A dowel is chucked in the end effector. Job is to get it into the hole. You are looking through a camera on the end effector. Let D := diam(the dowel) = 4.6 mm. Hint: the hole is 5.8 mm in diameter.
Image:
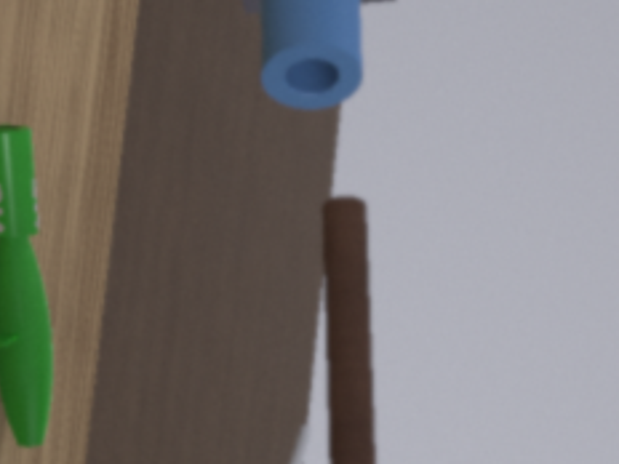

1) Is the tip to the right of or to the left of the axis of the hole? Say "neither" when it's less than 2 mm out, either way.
Right

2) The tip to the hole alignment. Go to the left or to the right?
Left

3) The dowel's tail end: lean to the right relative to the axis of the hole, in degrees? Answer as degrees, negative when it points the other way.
0

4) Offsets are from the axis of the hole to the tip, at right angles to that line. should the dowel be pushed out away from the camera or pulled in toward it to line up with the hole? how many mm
pushed out away from the camera, 1 mm

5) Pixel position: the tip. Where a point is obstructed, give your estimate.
[344, 207]

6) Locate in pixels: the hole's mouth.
[312, 77]

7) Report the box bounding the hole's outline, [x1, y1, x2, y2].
[285, 60, 339, 94]

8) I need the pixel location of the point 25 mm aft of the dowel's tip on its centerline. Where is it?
[351, 437]

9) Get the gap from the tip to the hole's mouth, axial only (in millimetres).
16 mm
